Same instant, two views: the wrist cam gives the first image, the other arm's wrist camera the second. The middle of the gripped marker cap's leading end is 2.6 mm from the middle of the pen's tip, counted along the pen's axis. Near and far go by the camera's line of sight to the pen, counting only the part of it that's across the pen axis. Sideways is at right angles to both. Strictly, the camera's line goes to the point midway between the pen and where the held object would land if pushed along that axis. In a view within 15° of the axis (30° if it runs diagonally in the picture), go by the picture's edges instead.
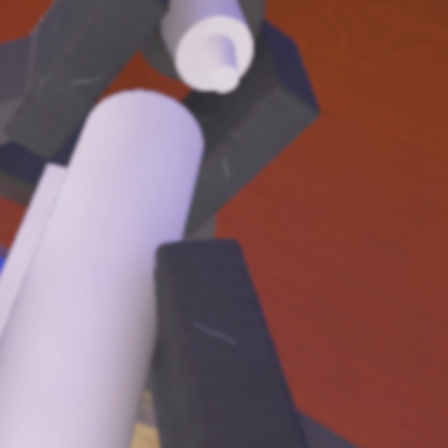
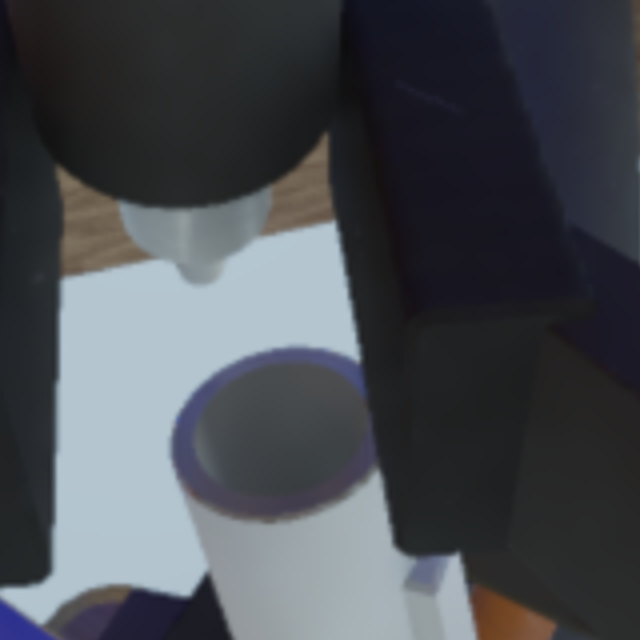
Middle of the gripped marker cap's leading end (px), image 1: [142, 141]
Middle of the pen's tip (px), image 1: [225, 79]
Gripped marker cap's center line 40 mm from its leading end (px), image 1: [67, 377]
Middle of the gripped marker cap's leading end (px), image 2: [279, 425]
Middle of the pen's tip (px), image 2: [201, 266]
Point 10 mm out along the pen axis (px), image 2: [208, 338]
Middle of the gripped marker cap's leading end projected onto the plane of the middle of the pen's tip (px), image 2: [279, 407]

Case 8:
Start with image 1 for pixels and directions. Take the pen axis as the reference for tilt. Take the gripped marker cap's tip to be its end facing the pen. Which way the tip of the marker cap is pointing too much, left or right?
It points too much to the right.

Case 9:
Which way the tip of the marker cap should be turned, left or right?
It should be turned to the left.
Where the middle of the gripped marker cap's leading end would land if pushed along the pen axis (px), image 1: [140, 132]
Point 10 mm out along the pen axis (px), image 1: [240, 115]
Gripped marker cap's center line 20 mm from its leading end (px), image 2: [332, 607]

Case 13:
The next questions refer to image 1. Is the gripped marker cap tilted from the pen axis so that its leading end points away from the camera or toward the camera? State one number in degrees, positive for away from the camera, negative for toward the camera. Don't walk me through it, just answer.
-1

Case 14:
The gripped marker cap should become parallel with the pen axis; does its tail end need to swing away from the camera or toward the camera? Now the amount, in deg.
Toward, 1 degree

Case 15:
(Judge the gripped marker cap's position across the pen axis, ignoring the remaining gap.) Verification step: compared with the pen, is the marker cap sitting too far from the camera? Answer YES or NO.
YES

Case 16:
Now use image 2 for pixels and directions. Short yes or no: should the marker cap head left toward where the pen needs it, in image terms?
Yes
